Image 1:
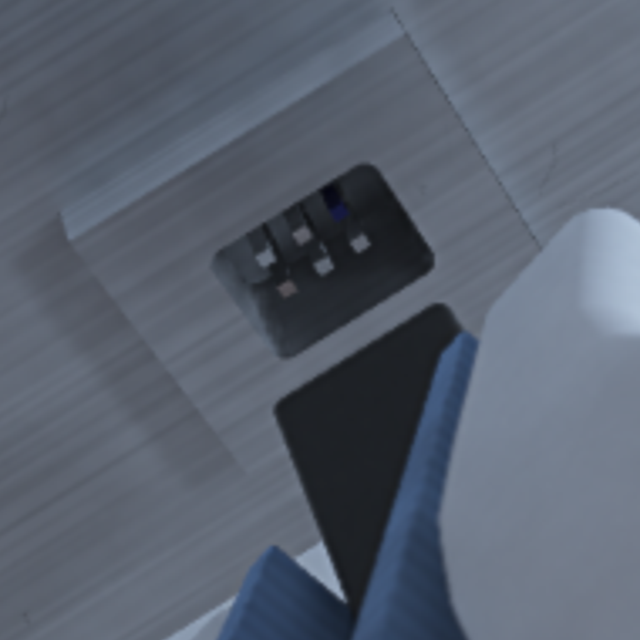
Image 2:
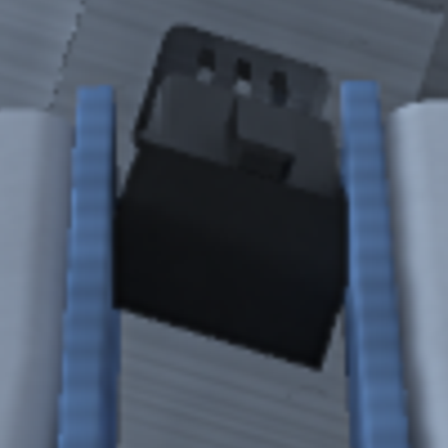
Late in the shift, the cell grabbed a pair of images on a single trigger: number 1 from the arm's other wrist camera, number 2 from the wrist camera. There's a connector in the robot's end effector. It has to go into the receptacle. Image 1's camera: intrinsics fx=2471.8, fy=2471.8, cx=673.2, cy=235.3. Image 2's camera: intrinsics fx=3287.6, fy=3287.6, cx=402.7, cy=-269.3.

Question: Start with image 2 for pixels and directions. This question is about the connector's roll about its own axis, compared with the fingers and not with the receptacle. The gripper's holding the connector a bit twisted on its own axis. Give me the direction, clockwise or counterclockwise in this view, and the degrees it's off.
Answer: Clockwise, 19°

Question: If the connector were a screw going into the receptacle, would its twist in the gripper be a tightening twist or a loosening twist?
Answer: It would be a tightening twist of 19 degrees.
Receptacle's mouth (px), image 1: [324, 262]
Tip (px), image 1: [392, 402]
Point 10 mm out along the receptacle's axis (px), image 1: [373, 368]
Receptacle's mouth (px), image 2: [231, 110]
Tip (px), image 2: [230, 161]
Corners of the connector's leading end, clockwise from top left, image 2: [165, 68], [338, 122], [294, 253], [122, 200]
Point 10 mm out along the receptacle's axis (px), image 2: [232, 149]
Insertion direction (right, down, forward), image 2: [-0.05, -0.07, 1.00]
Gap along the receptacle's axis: 13.0 mm
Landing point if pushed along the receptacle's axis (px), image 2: [229, 109]
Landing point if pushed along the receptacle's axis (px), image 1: [326, 261]
